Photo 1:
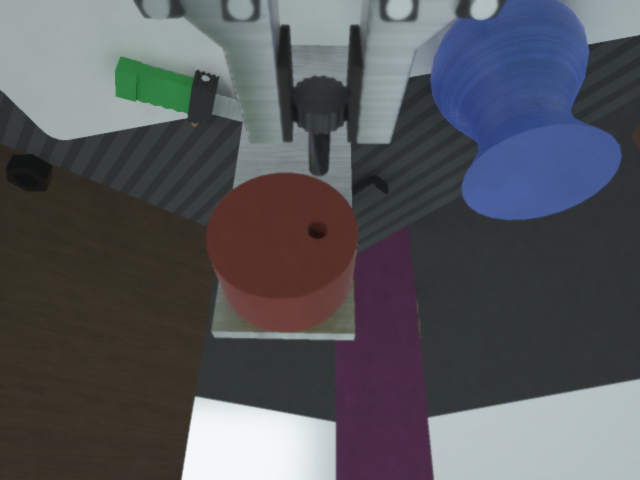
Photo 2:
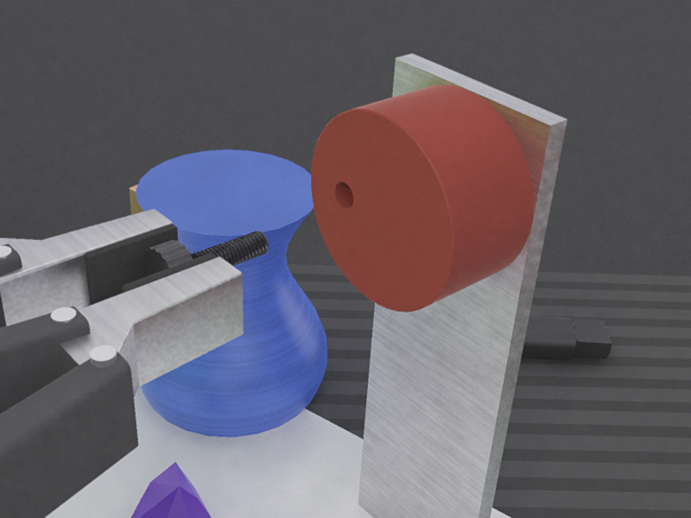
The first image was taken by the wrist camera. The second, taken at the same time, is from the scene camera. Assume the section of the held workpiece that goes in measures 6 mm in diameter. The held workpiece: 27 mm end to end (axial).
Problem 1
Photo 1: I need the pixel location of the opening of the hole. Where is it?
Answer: (317, 229)
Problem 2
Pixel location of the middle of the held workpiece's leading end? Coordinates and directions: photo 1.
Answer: (318, 169)
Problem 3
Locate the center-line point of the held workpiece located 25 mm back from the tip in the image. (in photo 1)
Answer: (320, 102)
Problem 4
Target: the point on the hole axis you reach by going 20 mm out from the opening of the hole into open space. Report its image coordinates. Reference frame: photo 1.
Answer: (317, 192)
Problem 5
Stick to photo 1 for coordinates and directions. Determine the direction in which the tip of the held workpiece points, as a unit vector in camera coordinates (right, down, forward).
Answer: [-0.01, 0.53, 0.85]
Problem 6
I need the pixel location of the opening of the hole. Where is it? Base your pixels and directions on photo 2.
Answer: (344, 195)
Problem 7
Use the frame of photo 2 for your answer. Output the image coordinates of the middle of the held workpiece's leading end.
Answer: (261, 242)
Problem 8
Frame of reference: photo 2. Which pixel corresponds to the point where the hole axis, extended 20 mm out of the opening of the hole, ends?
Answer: (279, 218)
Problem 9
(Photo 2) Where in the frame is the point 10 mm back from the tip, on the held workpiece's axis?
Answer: (226, 255)
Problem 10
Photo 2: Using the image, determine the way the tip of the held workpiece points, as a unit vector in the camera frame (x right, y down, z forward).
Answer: [0.77, -0.31, 0.57]
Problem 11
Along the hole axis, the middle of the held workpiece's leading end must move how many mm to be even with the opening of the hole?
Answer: 24.9 mm
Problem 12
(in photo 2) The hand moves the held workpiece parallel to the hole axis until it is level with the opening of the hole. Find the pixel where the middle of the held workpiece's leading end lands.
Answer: (342, 212)
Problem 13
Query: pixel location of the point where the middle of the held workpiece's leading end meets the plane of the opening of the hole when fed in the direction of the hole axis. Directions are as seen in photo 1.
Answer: (318, 217)
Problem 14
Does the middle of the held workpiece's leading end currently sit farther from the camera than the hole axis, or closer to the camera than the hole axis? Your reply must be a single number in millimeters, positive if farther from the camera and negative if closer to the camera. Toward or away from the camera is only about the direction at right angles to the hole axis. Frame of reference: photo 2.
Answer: 3.1
